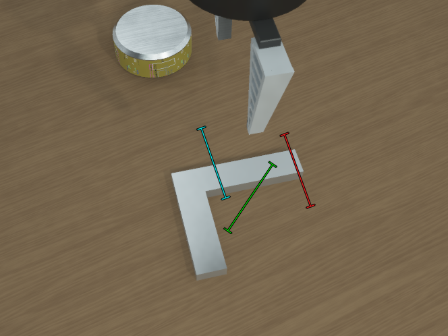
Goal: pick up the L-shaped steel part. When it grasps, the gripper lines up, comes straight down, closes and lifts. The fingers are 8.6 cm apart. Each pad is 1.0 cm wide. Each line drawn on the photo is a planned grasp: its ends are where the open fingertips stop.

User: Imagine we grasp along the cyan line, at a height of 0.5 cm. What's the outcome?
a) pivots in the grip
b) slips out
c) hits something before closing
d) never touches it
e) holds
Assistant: e
